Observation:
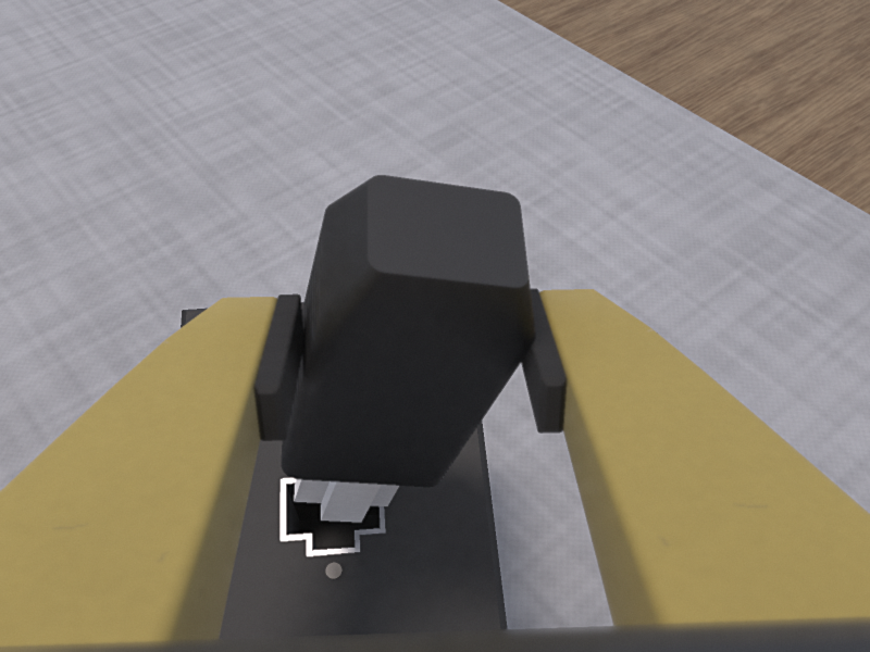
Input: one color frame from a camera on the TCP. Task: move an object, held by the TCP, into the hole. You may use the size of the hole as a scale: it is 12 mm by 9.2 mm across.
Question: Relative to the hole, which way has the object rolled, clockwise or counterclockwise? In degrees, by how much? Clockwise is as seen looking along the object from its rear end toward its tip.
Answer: clockwise, 3°
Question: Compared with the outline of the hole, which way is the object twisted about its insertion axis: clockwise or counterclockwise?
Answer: It's twisted clockwise.
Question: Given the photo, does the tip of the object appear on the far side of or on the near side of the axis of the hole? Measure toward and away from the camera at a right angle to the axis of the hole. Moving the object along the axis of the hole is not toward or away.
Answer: far side
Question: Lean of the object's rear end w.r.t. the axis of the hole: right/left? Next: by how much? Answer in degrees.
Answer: right, 13°
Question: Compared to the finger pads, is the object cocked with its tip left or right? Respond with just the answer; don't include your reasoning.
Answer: left
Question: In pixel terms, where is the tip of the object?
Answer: (341, 479)
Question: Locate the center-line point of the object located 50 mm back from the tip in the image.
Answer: (442, 242)
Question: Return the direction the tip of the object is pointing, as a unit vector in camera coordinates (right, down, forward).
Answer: [-0.25, 0.52, 0.82]
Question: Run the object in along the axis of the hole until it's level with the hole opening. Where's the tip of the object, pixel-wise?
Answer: (344, 492)
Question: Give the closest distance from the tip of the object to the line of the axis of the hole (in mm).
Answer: 2.3 mm
